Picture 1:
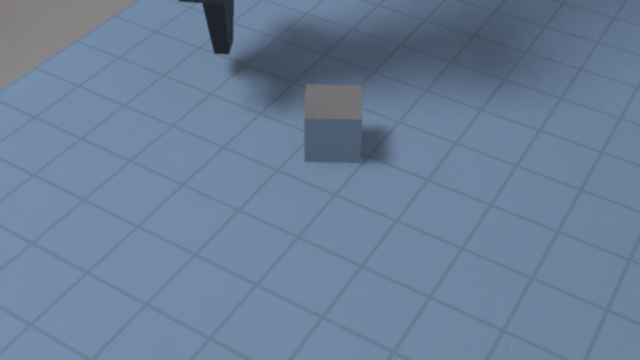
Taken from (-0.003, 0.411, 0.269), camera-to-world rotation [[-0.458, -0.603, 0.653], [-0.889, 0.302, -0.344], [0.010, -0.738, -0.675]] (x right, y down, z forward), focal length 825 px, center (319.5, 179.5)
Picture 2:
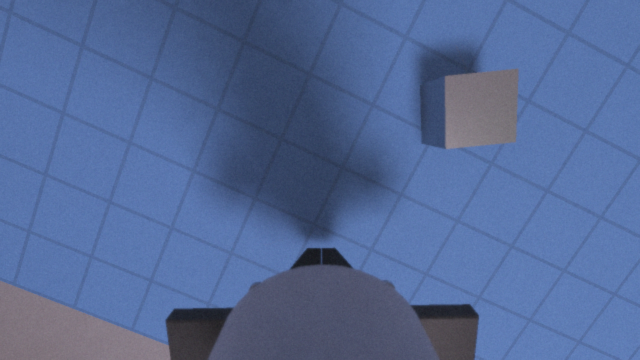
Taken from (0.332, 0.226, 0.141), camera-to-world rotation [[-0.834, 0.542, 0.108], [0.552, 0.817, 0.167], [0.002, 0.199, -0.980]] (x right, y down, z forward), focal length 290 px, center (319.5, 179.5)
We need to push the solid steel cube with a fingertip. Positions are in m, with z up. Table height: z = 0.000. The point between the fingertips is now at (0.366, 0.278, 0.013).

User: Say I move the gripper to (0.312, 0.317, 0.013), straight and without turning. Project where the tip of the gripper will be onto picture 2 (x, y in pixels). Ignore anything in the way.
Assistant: (459, 260)

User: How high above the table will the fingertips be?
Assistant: 0.013 m

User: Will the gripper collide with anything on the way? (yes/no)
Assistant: no

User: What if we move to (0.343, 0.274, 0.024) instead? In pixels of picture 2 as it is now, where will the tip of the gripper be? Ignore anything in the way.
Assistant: (361, 232)
